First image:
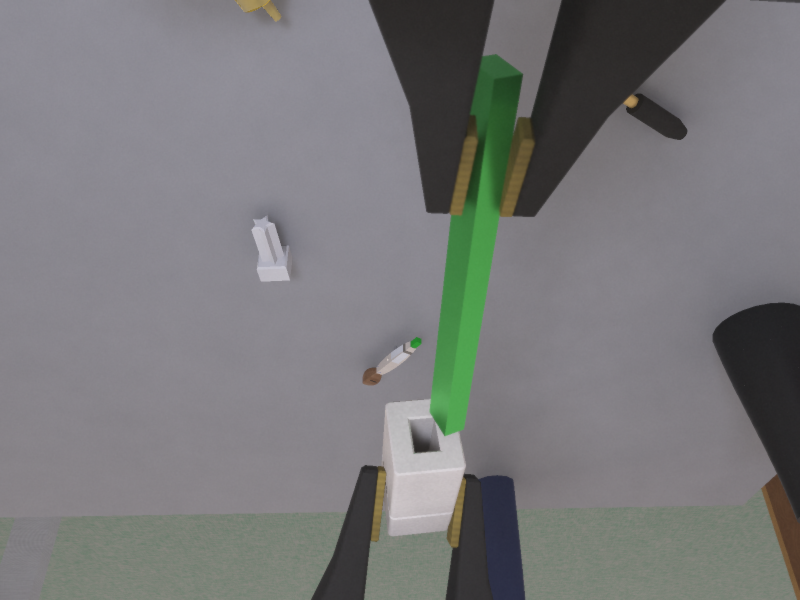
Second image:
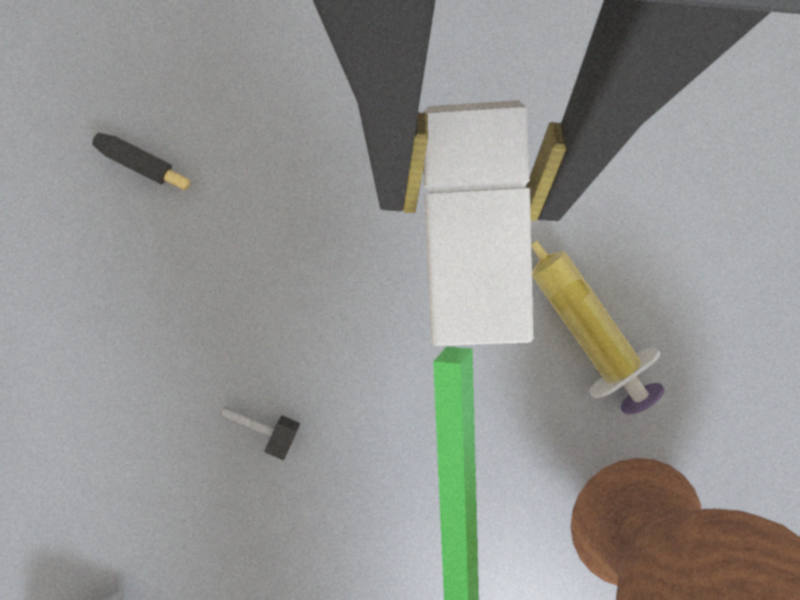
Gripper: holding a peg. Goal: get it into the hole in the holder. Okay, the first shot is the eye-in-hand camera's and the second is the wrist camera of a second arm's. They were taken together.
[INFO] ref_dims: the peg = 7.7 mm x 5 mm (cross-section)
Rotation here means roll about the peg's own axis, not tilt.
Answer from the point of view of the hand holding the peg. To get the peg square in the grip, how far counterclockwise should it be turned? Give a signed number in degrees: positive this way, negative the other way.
-24.2
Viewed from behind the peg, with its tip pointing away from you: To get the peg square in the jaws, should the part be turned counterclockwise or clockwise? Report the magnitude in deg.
clockwise, 24.2°
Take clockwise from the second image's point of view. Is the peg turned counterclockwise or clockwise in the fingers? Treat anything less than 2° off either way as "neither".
clockwise
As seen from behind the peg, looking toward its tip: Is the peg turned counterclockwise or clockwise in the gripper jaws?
counterclockwise
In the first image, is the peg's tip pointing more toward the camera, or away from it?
away
